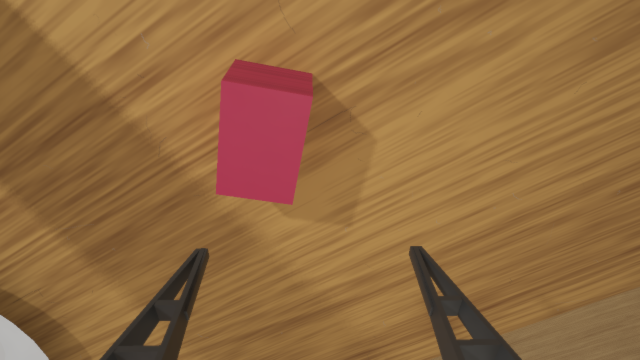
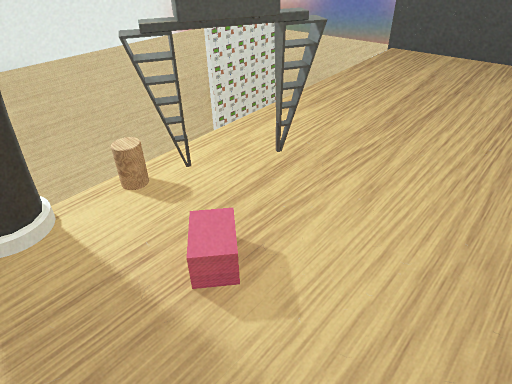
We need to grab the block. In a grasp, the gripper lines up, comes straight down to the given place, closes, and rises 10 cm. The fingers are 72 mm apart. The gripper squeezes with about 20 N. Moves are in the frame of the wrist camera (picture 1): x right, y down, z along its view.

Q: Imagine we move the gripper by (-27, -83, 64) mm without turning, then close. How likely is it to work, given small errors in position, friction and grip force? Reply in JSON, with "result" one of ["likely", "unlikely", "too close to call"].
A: {"result": "unlikely"}

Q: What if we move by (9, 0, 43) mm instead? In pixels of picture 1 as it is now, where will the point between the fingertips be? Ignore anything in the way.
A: (331, 232)

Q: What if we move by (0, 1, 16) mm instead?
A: (310, 245)

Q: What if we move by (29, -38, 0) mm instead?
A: (389, 144)

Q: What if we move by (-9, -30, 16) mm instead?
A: (287, 169)

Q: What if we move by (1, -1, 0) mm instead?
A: (312, 248)

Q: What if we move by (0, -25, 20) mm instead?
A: (311, 181)

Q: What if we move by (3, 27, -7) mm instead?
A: (317, 333)

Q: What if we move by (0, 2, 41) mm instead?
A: (312, 238)
